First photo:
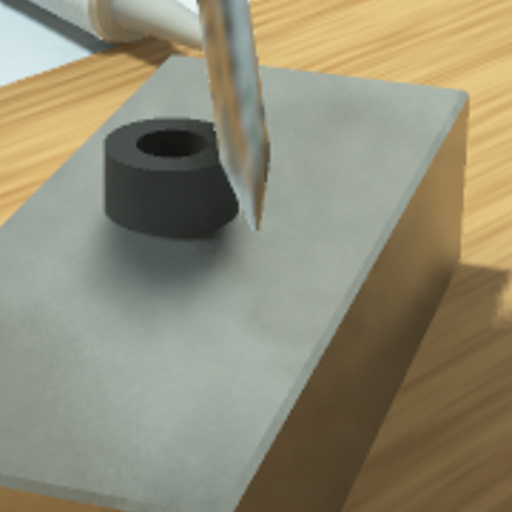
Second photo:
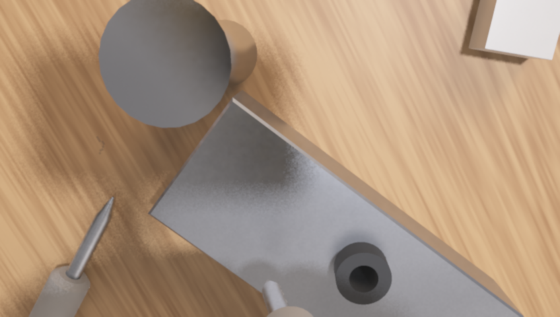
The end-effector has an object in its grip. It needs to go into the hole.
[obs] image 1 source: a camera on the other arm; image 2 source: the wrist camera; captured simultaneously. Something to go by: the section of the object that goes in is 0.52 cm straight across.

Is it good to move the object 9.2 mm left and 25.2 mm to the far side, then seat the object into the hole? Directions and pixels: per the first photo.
Not yet. Tilt the object's tail end 8.5° right and 8.9° to the near side, pivoting on its tip. Then make that move, and slide it straight in.
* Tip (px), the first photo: [255, 230]
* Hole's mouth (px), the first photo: [171, 143]
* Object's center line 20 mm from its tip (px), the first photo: [228, 40]
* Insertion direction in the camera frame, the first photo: [0.00, 0.93, 0.38]
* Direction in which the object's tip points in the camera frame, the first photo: [0.15, 0.96, 0.22]
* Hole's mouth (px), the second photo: [363, 279]
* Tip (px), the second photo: [267, 280]
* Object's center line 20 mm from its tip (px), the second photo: [278, 309]
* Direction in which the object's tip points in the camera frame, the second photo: [-0.16, -0.12, 0.98]
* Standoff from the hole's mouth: 1.2 mm
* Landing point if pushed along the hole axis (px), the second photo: [268, 279]
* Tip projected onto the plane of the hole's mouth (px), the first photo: [255, 240]
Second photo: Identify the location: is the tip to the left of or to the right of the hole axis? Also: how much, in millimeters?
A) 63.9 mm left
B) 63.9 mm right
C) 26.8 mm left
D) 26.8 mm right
C
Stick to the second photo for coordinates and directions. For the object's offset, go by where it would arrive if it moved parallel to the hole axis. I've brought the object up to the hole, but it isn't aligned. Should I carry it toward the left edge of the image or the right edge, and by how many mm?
The right edge, 26.8 mm
